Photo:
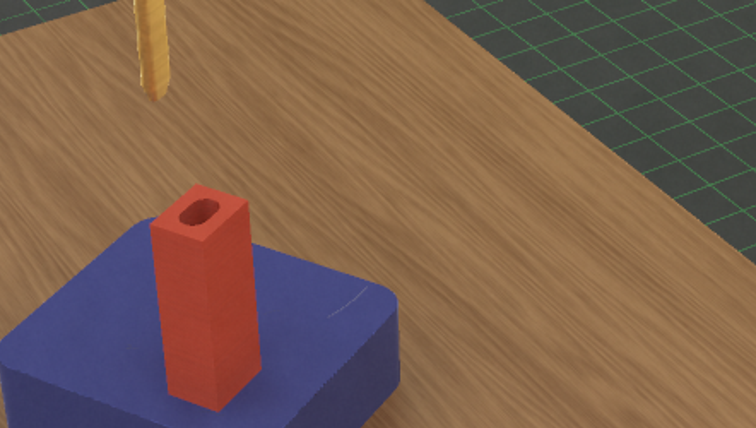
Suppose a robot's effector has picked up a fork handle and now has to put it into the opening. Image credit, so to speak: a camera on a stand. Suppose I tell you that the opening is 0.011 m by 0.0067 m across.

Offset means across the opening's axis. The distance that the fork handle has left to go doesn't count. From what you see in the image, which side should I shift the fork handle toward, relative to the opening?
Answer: The right

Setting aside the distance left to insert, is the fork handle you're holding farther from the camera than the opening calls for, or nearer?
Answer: Farther

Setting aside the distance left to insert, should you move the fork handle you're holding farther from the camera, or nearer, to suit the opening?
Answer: Nearer

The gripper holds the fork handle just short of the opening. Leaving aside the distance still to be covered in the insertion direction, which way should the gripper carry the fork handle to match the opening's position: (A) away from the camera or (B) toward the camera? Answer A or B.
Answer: B
